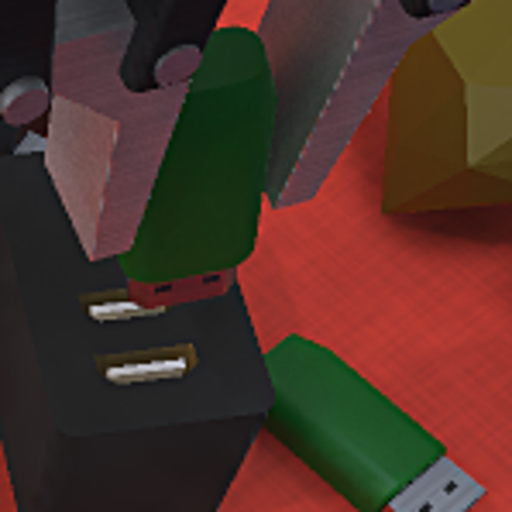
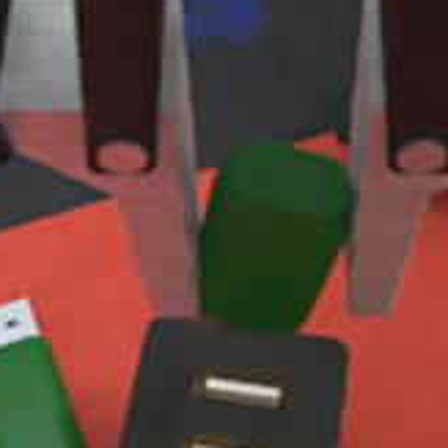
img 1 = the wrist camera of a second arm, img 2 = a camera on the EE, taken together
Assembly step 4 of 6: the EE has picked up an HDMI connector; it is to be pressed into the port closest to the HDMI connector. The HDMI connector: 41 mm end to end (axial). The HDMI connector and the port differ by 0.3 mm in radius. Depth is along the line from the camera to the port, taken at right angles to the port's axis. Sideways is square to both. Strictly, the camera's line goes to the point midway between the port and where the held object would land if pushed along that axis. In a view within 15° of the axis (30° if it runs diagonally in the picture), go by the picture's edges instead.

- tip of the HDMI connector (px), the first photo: [181, 289]
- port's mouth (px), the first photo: [147, 364]
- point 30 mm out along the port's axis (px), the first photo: [197, 227]
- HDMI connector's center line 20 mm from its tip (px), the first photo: [189, 189]
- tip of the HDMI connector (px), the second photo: [240, 321]
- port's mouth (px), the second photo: [242, 386]
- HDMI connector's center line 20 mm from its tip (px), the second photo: [262, 259]
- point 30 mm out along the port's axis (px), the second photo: [235, 298]
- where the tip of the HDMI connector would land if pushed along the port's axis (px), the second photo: [244, 376]
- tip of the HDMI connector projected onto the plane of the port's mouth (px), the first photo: [150, 374]
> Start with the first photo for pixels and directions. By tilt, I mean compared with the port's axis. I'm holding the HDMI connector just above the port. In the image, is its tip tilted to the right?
Yes
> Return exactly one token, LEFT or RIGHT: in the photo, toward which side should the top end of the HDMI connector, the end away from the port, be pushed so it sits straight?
RIGHT
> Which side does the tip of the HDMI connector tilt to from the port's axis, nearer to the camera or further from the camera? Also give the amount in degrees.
5 degrees further
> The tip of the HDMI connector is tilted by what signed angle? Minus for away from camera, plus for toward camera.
-5°
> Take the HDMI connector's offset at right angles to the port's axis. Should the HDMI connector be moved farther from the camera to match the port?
Yes
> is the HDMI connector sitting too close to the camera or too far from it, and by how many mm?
too close to the camera, 1.4 mm
